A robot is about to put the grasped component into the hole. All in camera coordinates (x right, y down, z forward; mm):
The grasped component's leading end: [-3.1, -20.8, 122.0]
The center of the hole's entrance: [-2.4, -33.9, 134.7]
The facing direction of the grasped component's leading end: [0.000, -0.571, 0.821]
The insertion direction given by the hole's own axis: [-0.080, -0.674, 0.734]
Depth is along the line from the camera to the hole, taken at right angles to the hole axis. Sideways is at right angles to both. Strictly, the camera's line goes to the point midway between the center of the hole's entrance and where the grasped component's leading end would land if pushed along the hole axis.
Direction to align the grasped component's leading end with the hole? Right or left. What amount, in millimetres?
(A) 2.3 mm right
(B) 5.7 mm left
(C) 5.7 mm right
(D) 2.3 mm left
A

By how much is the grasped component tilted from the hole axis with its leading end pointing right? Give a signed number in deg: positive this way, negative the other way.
+4

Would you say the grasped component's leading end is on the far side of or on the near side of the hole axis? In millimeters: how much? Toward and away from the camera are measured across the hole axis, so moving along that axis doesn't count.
far side, 0.8 mm

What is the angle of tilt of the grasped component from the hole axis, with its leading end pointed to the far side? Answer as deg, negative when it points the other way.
+8
